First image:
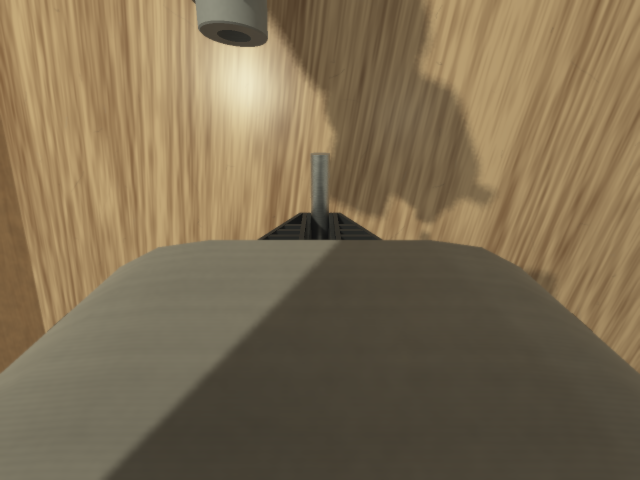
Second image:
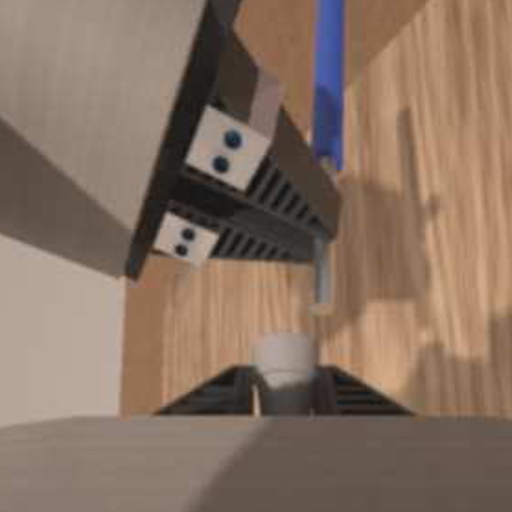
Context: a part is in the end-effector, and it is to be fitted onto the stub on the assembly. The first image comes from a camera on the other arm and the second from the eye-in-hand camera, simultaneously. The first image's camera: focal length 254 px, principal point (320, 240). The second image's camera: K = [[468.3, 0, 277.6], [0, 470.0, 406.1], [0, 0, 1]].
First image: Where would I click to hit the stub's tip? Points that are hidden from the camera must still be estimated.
(320, 153)

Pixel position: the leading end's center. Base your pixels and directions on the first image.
(234, 36)

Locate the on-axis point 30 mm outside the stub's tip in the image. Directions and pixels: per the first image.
(320, 45)

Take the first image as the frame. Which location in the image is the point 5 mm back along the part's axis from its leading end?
(232, 7)

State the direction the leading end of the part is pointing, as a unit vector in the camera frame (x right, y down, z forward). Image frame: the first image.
[-0.05, 0.93, 0.37]

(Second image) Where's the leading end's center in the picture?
(285, 346)

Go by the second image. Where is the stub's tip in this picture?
(322, 309)

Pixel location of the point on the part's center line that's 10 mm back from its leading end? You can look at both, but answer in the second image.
(285, 388)

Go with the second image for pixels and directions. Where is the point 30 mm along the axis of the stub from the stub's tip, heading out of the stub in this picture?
(320, 403)

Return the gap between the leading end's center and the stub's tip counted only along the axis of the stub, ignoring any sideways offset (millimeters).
28

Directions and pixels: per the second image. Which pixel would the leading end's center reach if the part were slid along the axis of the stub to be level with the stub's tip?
(291, 245)

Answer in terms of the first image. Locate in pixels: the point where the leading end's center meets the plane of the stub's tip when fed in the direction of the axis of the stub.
(249, 164)

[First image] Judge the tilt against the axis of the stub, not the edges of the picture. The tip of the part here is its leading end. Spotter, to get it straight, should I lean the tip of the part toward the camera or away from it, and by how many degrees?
Away from the camera, 4°

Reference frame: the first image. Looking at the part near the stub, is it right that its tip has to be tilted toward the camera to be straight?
No

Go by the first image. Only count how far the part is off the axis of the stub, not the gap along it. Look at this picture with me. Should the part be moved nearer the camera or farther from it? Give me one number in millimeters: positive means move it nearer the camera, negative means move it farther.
-18 mm

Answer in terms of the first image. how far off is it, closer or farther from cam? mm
closer, 18 mm

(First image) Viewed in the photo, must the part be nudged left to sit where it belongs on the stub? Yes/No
No

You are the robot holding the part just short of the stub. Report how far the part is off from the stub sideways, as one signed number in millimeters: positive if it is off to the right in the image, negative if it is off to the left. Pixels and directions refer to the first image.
-21 mm

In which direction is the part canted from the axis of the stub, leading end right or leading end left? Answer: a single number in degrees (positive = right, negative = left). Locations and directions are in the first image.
-3

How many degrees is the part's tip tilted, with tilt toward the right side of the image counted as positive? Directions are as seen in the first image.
-3°
